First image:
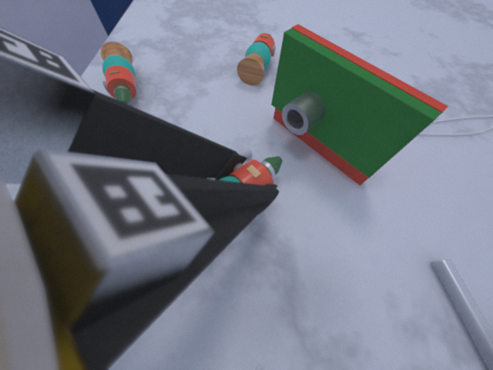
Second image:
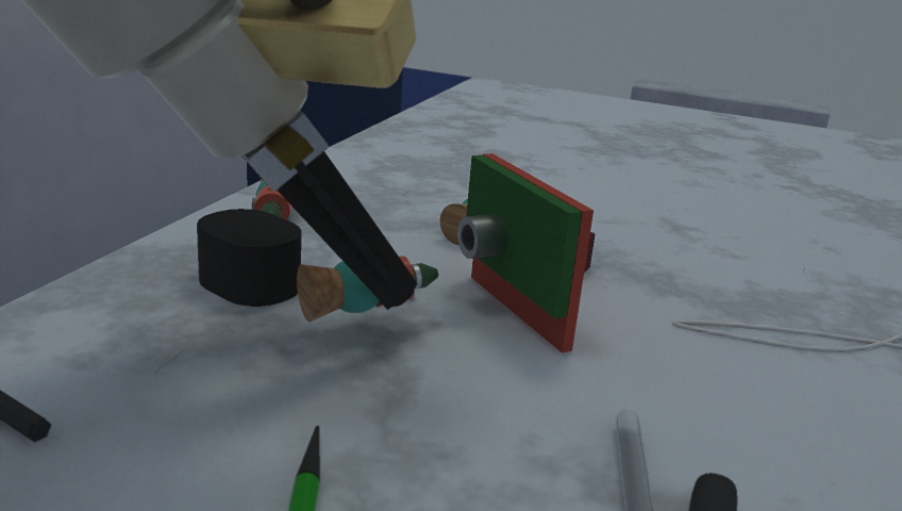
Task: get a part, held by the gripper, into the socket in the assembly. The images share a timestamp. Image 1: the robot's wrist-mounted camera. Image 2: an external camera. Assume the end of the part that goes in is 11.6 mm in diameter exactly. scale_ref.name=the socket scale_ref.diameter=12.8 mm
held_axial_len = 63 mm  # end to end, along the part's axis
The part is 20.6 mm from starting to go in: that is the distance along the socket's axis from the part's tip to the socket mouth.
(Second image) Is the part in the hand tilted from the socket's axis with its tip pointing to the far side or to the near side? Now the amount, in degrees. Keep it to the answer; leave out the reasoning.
1° to the near side
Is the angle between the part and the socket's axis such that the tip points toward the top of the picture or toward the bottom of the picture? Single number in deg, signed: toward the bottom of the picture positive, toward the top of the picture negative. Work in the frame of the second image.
-1
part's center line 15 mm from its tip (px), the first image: [262, 173]
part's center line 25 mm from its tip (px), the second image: [387, 280]
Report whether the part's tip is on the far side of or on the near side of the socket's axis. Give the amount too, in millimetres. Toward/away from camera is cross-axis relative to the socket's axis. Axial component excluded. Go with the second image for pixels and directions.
3.6 mm to the near side
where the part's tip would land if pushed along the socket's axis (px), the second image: [474, 268]
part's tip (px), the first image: [279, 159]
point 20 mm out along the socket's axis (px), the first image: [271, 136]
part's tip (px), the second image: [436, 273]
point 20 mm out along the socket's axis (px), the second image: [430, 242]
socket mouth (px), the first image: [294, 120]
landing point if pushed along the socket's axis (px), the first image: [301, 141]
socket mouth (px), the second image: [467, 237]
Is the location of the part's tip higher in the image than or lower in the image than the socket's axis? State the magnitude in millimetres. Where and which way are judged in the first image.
13.5 mm lower
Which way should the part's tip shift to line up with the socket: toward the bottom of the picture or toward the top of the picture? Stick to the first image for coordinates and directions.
up
